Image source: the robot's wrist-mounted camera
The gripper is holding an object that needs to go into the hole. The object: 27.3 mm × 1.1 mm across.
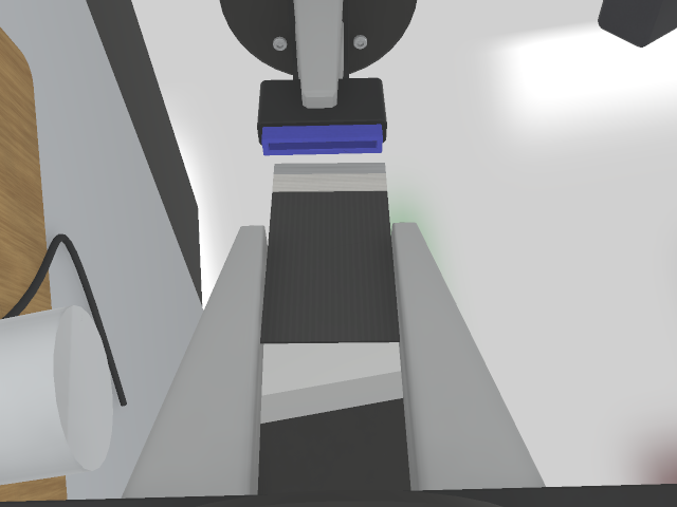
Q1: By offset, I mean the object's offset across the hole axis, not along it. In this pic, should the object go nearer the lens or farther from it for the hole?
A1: Farther
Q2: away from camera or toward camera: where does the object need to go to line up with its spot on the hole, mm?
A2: away from camera, 5.5 mm
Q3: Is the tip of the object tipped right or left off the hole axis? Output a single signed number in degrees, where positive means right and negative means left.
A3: +1
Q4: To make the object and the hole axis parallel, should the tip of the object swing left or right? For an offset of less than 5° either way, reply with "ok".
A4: ok
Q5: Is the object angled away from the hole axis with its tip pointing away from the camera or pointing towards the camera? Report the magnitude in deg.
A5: Away, 2°
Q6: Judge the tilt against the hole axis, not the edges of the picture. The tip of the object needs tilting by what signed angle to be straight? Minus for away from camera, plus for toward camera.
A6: +2°
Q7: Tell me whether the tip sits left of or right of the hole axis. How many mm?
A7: Right, 1.7 mm
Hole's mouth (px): [322, 146]
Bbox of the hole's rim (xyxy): [268, 141, 376, 150]
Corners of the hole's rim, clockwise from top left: [268, 143], [376, 141], [376, 148], [269, 150]
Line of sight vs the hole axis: 41°
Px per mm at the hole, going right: 3.8
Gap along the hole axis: 13.1 mm
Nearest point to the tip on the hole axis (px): [323, 180]
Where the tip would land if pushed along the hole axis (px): [328, 130]
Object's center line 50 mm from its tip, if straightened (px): [334, 336]
